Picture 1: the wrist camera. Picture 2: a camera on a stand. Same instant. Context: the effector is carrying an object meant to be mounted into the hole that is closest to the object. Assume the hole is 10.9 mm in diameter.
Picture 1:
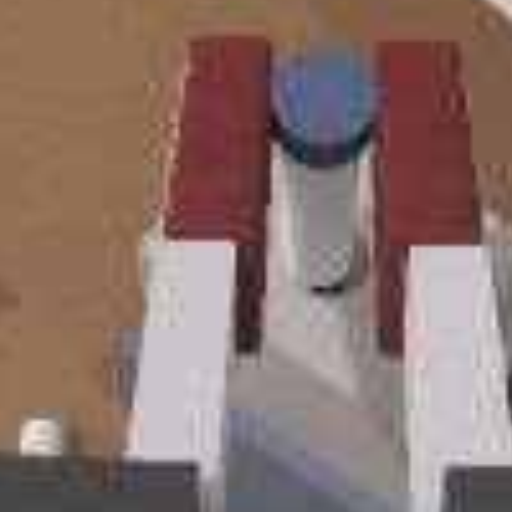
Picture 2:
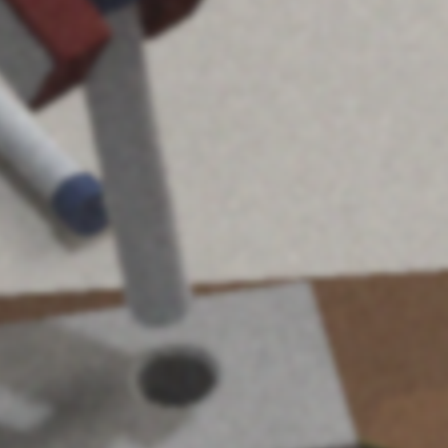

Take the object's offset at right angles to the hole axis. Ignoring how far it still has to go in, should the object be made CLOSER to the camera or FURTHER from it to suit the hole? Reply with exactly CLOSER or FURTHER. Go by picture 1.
FURTHER
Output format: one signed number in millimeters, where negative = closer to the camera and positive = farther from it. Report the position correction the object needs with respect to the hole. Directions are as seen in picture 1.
4.1
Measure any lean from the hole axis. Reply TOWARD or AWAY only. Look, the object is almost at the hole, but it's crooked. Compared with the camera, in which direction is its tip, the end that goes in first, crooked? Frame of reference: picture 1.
AWAY
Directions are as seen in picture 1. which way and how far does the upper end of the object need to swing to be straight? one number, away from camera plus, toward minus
+7.9°
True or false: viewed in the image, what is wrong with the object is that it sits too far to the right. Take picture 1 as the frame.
False
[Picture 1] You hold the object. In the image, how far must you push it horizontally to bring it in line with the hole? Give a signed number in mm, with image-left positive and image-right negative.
-1.9 mm
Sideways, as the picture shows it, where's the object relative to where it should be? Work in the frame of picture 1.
Too far left
